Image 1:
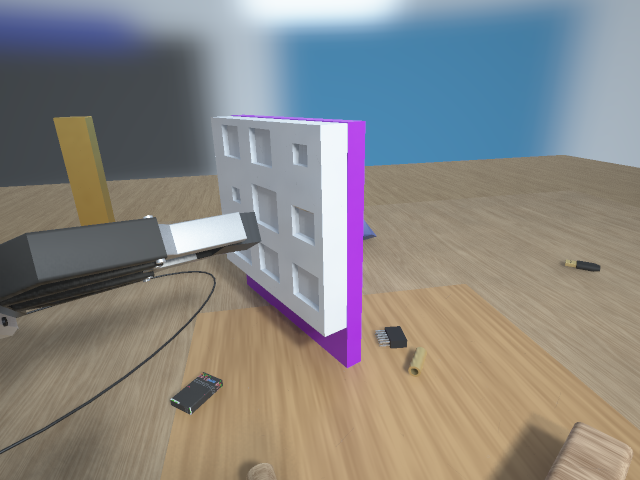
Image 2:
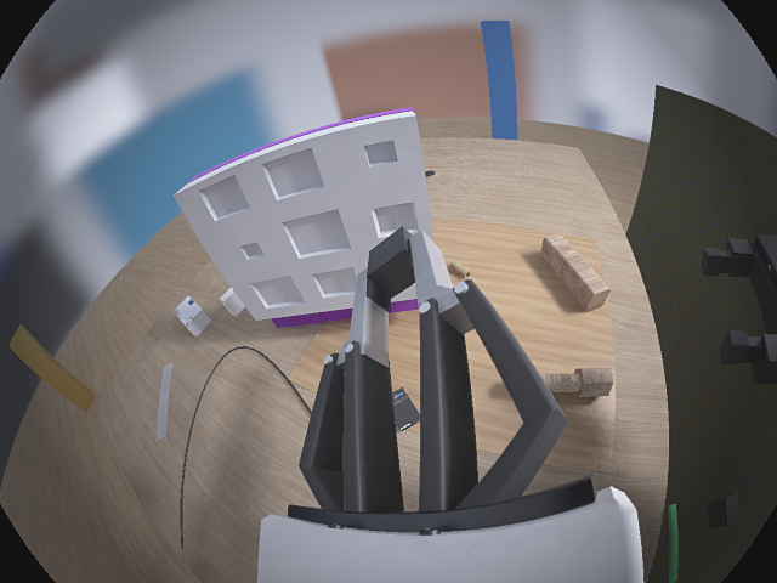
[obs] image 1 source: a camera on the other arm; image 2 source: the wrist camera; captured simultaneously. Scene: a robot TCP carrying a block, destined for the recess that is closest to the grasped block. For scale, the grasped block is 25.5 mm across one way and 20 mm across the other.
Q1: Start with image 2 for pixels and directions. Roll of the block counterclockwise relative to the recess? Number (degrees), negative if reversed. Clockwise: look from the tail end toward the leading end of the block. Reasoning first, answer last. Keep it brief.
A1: Across its leading end, its midline runs from [380, 261] to [414, 237]
Matched to the recess, that would run from [375, 253] to [418, 246]
So it's rolled about 30° counterclockwise
So: +30

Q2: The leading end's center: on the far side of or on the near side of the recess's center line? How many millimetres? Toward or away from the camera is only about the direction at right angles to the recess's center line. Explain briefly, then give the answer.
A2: Image 2: leading end at [396, 250], recess at [395, 220]
Image 1: leading end at [250, 231], recess at [302, 225]
Let g be the gap along the axis, d the offset away from image 2's camera, and s the offset to the right in image 2
s ≈ -0.4 mm
In image 2 it looks 17.3 mm out along the axis: 0.5 g + 0.86 d = 17.3
In image 1 it looks 35.1 mm out along the axis: 0.86 g + 0.24 d - 0.44 s = 35.1
Solving: g = 41.8 mm, d = -4.2 mm
So: 4.2 mm to the near side

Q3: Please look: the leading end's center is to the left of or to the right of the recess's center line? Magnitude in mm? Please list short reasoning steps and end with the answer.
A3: Leading end at [396, 250], recess at [395, 220]
Gap along the axis ≈ 41.7 mm
Pushed straight in, it lands at [394, 215]
Its miss has a component of 0.5 px left
Scale that way ≈ 1.41 px/mm
Offset = 0.5 / 1.41 = 0.4 mm
So: 0.4 mm left

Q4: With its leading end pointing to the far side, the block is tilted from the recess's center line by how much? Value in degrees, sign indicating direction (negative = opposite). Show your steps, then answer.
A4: If it were straight, the block would be seen about 36° from end-on
It's seen about 31° from end-on
Its tail end leans 36 - 31 = 5° to the near side, so its leading end points to the far side
So: +5

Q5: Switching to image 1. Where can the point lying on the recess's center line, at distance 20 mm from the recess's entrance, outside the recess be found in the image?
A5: [279, 230]

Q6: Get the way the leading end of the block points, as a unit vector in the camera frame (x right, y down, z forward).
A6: [0.81, -0.13, 0.57]

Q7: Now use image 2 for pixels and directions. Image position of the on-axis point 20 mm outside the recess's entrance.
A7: [396, 235]

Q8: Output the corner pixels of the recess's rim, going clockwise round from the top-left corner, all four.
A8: [374, 211], [411, 204], [415, 229], [380, 235]

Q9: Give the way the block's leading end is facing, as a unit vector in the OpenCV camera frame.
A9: [0.00, -0.64, 0.77]

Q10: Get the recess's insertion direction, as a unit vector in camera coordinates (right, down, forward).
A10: [-0.01, -0.71, 0.71]

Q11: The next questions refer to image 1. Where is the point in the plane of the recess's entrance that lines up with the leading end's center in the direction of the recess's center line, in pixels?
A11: [302, 219]

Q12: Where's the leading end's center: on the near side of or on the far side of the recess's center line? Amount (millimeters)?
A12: 1.7 mm to the near side

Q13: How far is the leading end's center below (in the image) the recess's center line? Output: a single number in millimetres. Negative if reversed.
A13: -3.9

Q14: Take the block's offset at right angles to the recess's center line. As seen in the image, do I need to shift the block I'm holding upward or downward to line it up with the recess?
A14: downward
